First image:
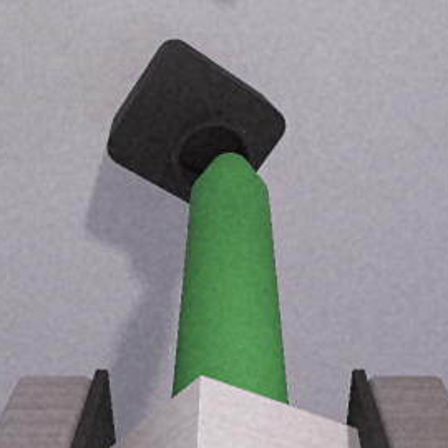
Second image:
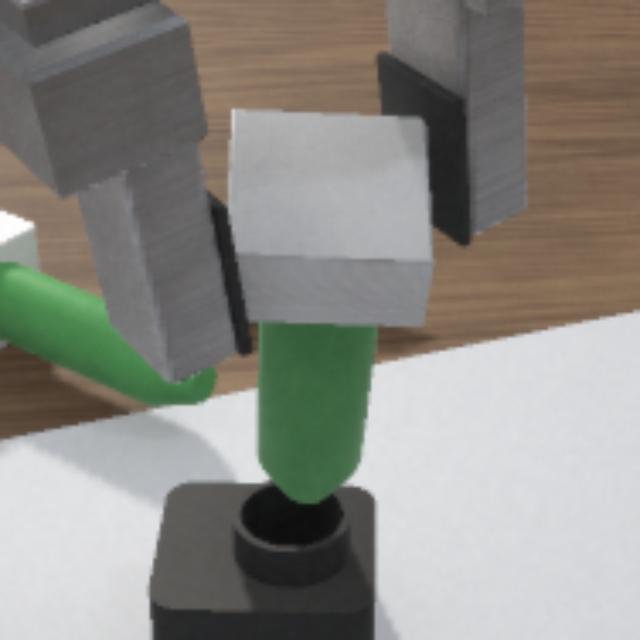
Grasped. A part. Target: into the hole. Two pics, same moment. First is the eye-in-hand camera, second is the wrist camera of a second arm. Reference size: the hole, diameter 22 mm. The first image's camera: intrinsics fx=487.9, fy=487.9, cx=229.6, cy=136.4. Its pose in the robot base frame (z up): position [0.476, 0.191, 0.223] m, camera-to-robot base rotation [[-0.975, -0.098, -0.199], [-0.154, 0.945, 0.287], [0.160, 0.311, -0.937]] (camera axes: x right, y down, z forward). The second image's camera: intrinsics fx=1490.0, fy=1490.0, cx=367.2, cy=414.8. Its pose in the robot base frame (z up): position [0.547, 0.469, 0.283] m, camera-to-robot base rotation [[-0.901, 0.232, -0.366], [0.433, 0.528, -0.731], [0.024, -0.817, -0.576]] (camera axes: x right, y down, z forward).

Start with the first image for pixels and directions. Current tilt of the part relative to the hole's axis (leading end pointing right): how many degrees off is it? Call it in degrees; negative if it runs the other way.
+14
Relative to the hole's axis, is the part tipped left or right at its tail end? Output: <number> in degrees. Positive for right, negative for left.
-14
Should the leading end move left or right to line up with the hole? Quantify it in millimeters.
Left, 3.6 mm
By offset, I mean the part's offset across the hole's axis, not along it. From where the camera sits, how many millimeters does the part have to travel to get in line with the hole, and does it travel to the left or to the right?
3.6 mm, to the left
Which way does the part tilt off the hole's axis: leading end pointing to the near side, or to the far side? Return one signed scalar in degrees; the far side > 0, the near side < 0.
-14
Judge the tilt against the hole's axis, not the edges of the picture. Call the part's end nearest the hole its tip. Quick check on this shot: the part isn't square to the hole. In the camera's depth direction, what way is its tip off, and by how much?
Toward the camera, 14°
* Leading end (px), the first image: (229, 166)
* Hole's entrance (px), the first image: (214, 159)
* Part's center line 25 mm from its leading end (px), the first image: (229, 229)
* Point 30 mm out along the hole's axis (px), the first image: (229, 202)
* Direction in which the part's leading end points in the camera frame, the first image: [0.00, -0.59, 0.80]
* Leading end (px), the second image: (306, 482)
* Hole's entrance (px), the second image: (291, 513)
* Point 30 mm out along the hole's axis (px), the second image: (291, 397)
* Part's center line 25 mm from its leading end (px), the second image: (312, 414)
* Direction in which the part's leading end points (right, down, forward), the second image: [-0.07, 0.57, 0.82]
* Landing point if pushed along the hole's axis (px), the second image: (306, 507)
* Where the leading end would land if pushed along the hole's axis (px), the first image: (226, 158)
